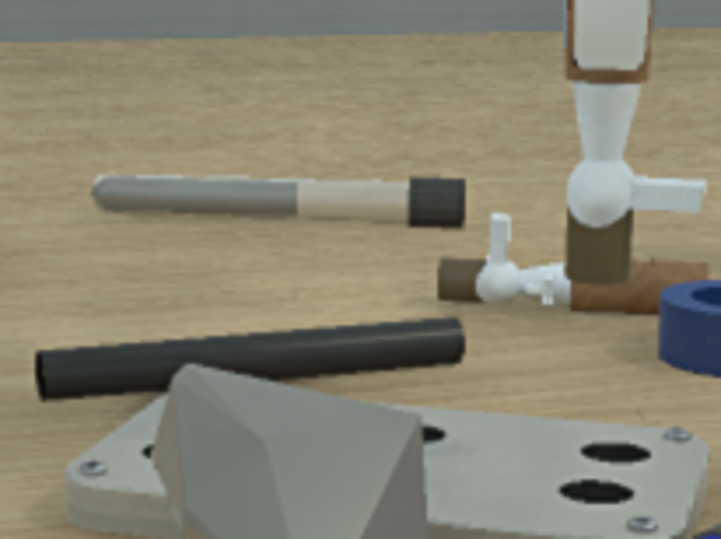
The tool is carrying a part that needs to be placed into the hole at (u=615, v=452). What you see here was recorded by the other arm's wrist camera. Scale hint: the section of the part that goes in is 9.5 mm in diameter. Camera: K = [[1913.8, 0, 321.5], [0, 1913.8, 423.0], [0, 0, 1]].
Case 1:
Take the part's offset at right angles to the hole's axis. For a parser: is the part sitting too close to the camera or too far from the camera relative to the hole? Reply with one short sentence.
It is too close to the camera.

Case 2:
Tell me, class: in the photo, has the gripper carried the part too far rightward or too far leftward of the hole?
It has carried it too far leftward.
